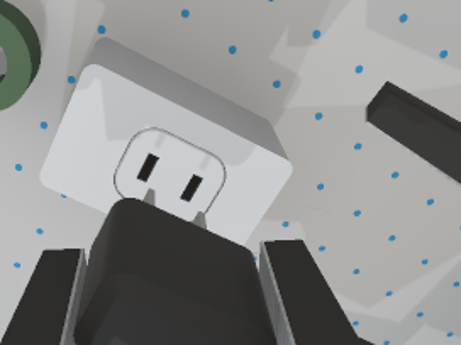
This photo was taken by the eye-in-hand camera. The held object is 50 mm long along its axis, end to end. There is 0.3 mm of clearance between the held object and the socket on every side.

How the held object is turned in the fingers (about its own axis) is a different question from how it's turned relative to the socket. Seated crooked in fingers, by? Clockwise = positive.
+29°

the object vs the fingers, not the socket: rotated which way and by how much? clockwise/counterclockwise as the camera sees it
clockwise, 29°

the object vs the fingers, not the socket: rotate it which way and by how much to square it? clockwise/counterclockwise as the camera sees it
counterclockwise, 29°
